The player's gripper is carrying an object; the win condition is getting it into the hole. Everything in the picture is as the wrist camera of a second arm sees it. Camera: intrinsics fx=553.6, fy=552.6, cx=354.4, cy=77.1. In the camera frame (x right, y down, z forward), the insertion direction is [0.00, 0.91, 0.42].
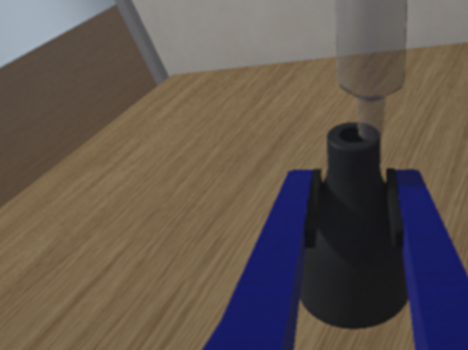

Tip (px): [370, 133]
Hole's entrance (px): [353, 134]
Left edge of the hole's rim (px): [338, 134]
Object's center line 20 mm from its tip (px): [371, 40]
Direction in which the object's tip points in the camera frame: [0.01, 0.89, 0.45]
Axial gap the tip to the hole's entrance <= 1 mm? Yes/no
No
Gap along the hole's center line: 17 mm
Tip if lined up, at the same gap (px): [353, 74]
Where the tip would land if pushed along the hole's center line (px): [370, 203]
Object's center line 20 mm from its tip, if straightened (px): [372, 39]
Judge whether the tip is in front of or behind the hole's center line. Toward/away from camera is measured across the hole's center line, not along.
In front
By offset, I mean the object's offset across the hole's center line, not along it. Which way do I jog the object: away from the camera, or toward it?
away
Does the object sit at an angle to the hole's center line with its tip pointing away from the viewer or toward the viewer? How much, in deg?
Away, 2°
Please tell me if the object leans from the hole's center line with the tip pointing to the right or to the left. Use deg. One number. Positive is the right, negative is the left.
1
